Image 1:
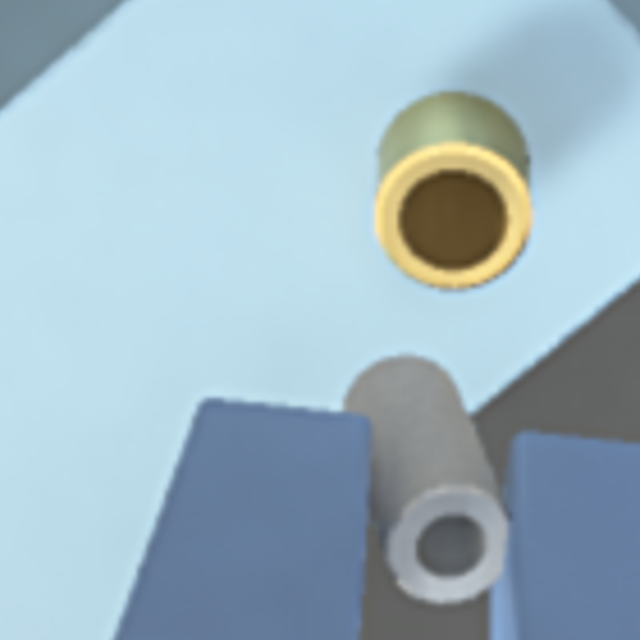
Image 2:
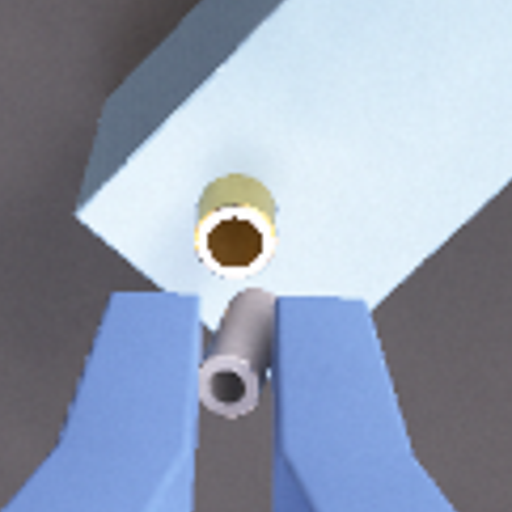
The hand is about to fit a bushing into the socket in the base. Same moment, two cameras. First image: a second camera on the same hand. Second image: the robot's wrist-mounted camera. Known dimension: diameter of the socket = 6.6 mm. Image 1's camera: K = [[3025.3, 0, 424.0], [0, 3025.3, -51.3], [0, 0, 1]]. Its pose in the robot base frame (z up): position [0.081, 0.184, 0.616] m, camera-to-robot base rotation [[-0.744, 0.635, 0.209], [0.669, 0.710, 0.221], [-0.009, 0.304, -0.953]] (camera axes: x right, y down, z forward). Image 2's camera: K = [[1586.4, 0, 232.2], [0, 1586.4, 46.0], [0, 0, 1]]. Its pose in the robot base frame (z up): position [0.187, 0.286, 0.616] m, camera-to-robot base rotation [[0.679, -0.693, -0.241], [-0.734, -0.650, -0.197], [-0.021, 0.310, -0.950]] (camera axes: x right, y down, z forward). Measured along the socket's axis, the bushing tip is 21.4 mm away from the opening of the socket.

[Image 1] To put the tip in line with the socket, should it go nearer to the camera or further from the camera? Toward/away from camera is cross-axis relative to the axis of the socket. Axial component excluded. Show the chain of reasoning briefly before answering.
Image 1: tip at (401, 409), socket at (453, 220)
Image 2: tip at (256, 316), socket at (235, 243)
Let g be the gap along the axis, d the offset away from image 1's camera, and s the offset to the right in image 1
s ≈ -2.7 mm
In image 1 it looks 9.9 mm out along the axis: 0.39 g + 0.92 d + 0.02 s = 9.9
In image 2 it looks 7.2 mm out along the axis: 0.43 g - 0.9 d + 0.1 s = 7.2
Solving: g = 21.2 mm, d = 1.8 mm
Final answer: nearer
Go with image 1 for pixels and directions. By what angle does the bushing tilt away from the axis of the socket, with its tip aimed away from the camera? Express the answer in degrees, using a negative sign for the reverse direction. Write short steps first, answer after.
Tip at (401, 409)
10 mm back along its center line: (435, 502)
If it were straight, that would be at (397, 499)
The difference has a component of 3.6 px further from the camera
At about 18.08 px/mm, that's 3.6 / 18.08 = 0.2 mm
Its tail end leans asin(0.2 / 10) = 1° that way, so its tip points nearer to the camera
Final answer: -1
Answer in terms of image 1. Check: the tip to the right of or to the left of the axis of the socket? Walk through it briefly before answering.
Tip at (401, 409), socket at (453, 220)
Gap along the axis ≈ 21.4 mm
Pushed straight in, it lands at (406, 247)
Its miss has a component of 46.0 px to the left
Scale that way ≈ 16.84 px/mm
Offset = 46.0 / 16.84 = 2.7 mm
Final answer: left
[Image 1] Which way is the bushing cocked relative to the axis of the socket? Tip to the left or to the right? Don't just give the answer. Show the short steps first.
Tip at (401, 409)
10 mm back along its center line: (435, 502)
If it were straight, that would be at (397, 499)
The difference has a component of 37.5 px to the right
At about 20.15 px/mm, that's 37.5 / 20.15 = 1.9 mm
Its tail end leans asin(1.9 / 10) = 11° that way, so its tip points to the left
Final answer: left
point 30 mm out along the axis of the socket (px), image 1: (453, 454)
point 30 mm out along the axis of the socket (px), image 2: (229, 376)
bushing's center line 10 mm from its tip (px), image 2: (236, 364)
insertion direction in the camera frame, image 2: [0.02, -0.31, 0.95]
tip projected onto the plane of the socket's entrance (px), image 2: (257, 227)
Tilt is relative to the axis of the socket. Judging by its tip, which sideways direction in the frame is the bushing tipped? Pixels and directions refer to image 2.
Right
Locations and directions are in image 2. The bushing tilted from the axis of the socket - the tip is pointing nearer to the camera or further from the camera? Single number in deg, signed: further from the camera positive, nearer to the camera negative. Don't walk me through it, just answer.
0
